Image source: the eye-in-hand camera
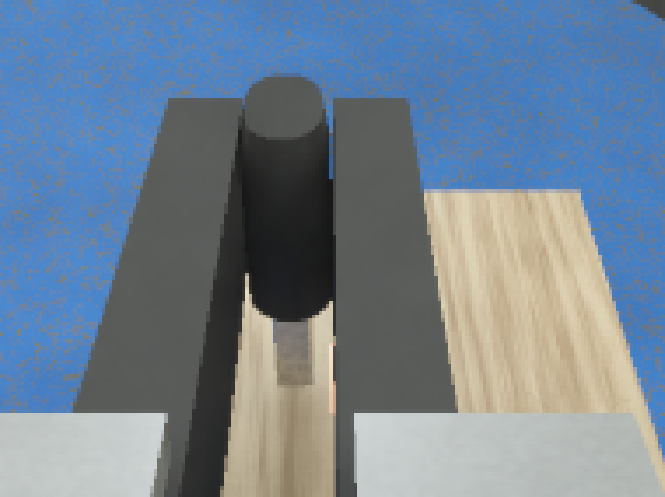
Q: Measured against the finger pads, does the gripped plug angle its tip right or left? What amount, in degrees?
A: Right, 1°
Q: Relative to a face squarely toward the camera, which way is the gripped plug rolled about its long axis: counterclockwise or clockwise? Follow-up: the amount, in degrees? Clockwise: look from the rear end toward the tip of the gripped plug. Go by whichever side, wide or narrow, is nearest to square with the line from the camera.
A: Clockwise, 3°
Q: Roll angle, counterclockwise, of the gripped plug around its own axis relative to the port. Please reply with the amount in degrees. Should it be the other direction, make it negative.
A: 0
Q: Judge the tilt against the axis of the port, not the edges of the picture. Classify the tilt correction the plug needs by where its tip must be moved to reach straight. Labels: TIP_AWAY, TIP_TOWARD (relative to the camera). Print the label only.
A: TIP_TOWARD
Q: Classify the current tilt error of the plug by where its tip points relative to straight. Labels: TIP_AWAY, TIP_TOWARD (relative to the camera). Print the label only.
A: TIP_AWAY
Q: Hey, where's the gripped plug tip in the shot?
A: [295, 350]
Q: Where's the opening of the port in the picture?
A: [351, 378]
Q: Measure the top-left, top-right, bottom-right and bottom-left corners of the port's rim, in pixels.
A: [333, 345], [368, 345], [371, 413], [333, 413]
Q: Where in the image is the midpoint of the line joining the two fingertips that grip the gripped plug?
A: [289, 181]
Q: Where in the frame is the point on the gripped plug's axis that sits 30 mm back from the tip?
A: [286, 166]
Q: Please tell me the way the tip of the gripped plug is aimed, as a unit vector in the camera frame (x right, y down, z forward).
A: [0.02, 0.84, 0.54]
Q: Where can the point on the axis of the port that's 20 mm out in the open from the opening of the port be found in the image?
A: [353, 254]
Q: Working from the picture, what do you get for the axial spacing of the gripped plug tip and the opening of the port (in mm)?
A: 4.3 mm
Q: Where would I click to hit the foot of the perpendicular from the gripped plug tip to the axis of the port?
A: [351, 352]
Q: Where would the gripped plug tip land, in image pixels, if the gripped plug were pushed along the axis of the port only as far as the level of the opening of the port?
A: [296, 375]
